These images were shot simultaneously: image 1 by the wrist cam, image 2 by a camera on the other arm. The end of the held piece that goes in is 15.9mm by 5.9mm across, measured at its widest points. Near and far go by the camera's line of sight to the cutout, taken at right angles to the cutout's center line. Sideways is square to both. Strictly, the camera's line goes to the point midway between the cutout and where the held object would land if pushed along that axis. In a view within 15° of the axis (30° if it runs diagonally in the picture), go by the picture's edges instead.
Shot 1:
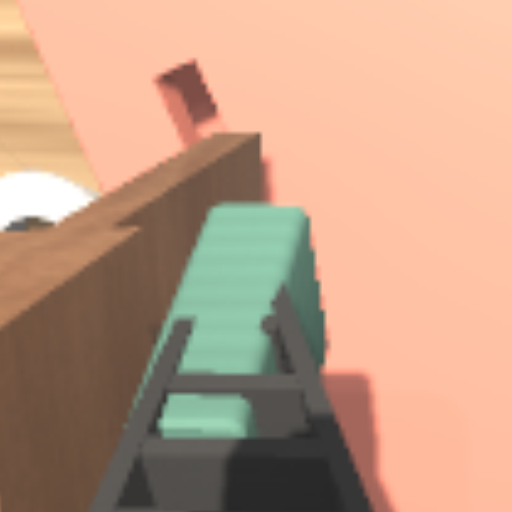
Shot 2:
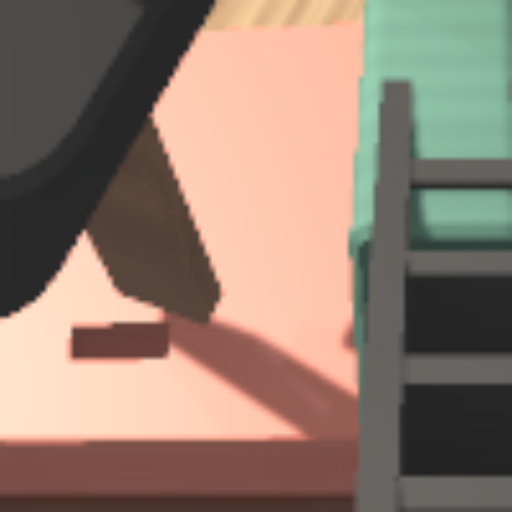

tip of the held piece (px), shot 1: (240, 197)
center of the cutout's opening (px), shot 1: (199, 126)
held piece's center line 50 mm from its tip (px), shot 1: (92, 315)
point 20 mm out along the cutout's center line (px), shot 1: (143, 155)
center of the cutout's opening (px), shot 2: (119, 341)
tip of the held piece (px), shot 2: (169, 293)
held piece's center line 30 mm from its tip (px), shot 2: (123, 191)
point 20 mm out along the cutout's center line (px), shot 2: (86, 285)
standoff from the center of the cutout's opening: 8 mm
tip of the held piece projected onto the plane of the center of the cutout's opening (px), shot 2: (181, 316)
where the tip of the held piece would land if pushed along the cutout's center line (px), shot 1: (259, 183)

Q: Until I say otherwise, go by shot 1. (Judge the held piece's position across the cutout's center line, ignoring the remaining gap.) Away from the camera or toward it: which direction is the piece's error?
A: Toward the camera.

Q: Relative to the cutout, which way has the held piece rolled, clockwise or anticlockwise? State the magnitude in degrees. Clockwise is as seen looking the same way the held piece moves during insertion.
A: clockwise, 22.2°

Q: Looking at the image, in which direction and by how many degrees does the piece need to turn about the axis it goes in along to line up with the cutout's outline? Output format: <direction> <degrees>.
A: counterclockwise 22.2
